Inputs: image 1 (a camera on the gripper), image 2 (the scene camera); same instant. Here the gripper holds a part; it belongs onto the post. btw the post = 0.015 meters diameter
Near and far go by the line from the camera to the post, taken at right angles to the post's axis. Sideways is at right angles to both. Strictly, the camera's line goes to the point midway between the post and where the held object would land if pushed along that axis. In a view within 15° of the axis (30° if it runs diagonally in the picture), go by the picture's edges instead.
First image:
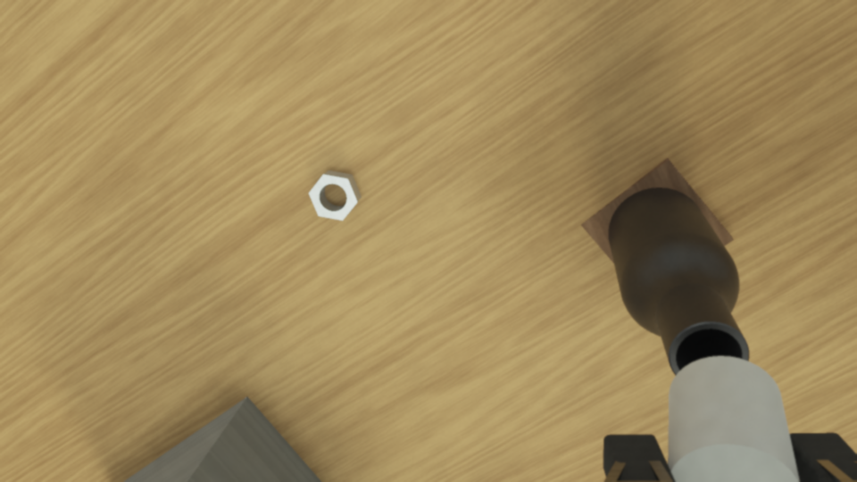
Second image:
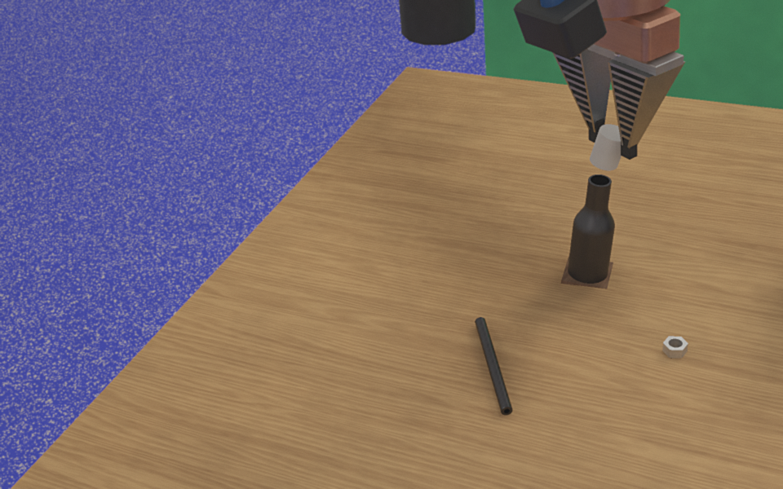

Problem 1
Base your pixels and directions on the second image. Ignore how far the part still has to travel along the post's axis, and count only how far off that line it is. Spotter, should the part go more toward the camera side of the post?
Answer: Yes

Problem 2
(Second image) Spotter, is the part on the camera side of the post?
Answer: No

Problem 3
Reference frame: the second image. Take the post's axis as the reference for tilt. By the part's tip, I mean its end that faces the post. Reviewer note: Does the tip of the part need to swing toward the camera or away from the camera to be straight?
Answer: The tip needs to swing 2° toward the camera.

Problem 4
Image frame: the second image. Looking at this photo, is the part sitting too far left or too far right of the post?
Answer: It's sitting too far right.

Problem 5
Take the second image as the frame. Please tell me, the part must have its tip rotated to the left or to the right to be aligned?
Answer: To the right.

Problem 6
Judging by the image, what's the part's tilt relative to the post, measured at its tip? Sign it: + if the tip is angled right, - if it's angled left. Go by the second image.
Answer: -10°
